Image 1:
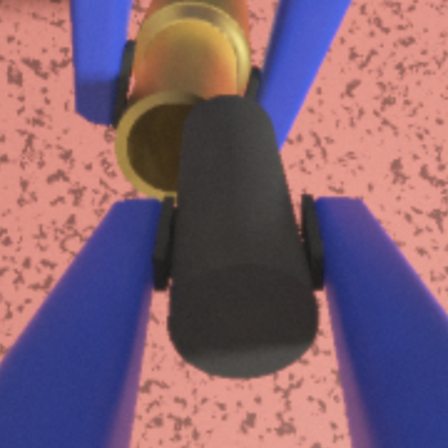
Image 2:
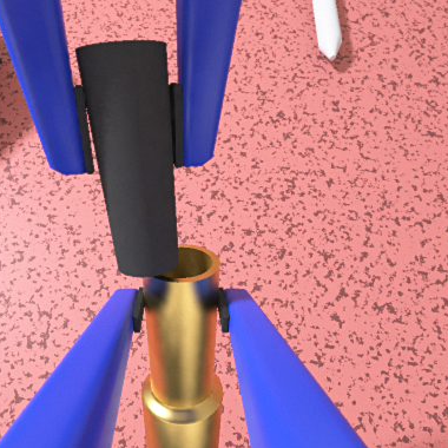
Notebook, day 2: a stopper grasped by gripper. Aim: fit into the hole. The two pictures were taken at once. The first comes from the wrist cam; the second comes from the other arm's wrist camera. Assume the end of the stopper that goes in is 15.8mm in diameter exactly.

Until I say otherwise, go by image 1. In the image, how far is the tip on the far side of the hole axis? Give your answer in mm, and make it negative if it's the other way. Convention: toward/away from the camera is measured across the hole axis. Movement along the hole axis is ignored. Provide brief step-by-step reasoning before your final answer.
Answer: Image 1: tip at [228, 136], hole at [175, 149]
Image 2: tip at [148, 263], hole at [180, 261]
Let g be the gap along the axis, d the offset away from image 1's camera, and s the offset to the right in image 1
s ≈ 8.3 mm
In image 1 it looks -3.5 mm out along the axis: 0.41 g + 0.91 d - 0.07 s = -3.5
In image 2 it looks -0.4 mm out along the axis: 0.87 g + 0.48 d - 0.05 s = -0.4
Solving: g = 2.4 mm, d = -4.3 mm
=> -4.3
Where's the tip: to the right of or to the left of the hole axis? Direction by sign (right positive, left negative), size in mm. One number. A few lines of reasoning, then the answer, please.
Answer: Tip at [228, 136], hole at [175, 149]
Gap along the axis ≈ 2.4 mm
Pushed straight in, it lands at [228, 130]
Its miss has a component of 50.4 px right
Scale that way ≈ 6.11 px/mm
Offset = 50.4 / 6.11 = 8.2 mm
=> +8.2
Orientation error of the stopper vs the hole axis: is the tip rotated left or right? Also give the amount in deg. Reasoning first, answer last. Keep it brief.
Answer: Tip at [228, 136]
30 mm back along its center line: [237, 248]
If it were straight, that would be at [226, 229]
The difference has a component of 13.1 px right
At about 8.01 px/mm, that's 13.1 / 8.01 = 1.6 mm
Its back end leans asin(1.6 / 30) = 3° that way, so its tip points left
=> Left, 3 deg
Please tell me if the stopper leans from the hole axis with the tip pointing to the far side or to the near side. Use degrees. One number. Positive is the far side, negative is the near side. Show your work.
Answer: Tip at [228, 136]
30 mm back along its center line: [237, 248]
If it were straight, that would be at [226, 229]
The difference has a component of 18.3 px to the far side
At about 6.94 px/mm, that's 18.3 / 6.94 = 2.6 mm
Its back end leans asin(2.6 / 30) = 5° that way, so its tip points to the near side
=> -5
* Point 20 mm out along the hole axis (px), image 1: [165, 206]
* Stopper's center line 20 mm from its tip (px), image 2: [137, 179]
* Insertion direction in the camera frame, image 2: [0.01, 0.84, 0.54]
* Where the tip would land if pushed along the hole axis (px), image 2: [149, 271]
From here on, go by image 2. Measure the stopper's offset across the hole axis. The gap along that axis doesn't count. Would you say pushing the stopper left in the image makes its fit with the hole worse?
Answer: Yes
